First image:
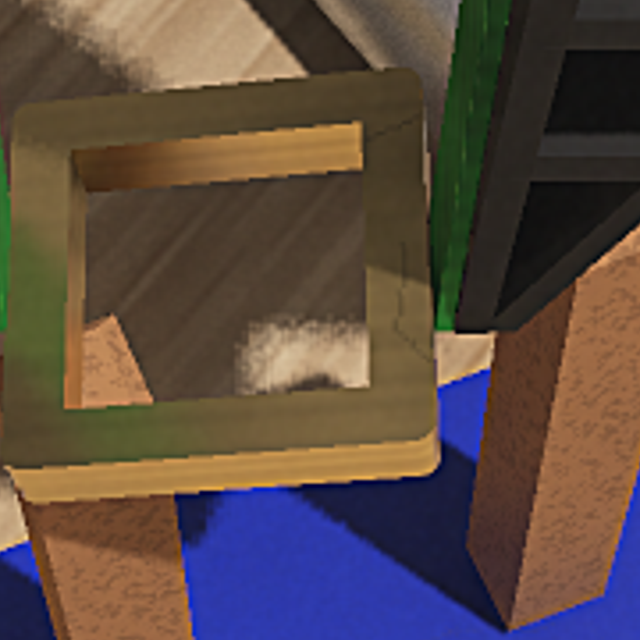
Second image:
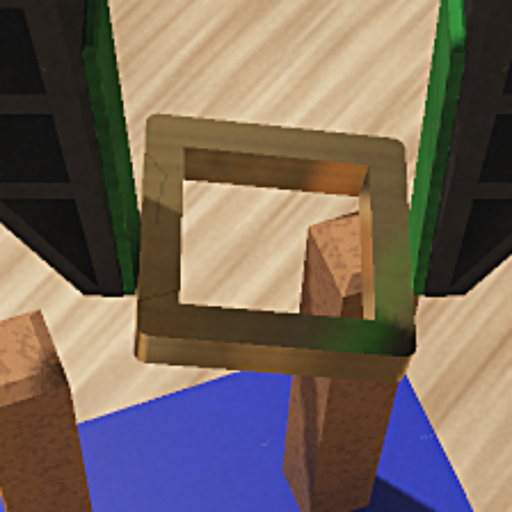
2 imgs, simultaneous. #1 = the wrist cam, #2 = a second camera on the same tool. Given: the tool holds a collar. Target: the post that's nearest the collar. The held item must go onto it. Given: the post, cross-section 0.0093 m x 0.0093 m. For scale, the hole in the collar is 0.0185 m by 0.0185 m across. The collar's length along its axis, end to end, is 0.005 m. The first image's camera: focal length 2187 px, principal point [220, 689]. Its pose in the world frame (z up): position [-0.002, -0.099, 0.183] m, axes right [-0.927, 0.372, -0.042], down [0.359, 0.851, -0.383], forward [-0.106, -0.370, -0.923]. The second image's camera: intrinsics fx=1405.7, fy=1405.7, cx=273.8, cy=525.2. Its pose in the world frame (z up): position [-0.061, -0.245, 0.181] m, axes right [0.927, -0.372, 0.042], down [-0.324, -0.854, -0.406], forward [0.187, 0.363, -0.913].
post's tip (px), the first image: [69, 383]
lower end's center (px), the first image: [226, 305]
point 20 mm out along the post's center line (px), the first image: [31, 198]
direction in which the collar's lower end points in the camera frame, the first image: [0.15, 0.35, 0.93]
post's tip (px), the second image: [368, 240]
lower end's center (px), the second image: [270, 262]
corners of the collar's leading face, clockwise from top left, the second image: [143, 145], [393, 171], [404, 385], [132, 364]
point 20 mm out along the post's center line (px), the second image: [391, 107]
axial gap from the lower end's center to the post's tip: 2.0 mm
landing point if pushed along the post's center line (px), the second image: [269, 273]
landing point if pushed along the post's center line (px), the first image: [227, 321]
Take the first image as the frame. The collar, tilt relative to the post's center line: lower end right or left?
right
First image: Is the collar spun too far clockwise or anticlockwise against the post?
clockwise
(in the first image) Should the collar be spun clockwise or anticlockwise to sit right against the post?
anticlockwise
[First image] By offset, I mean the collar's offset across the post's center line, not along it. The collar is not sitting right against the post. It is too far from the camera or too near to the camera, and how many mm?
Too far from the camera, by 3.0 mm.
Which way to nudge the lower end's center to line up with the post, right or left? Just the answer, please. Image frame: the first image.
left
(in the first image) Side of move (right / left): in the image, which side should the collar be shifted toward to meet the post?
Left
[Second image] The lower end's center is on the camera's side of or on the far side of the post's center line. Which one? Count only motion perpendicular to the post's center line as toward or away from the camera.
camera's side
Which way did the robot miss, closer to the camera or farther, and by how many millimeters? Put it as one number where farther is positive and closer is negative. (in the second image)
-5.5 mm
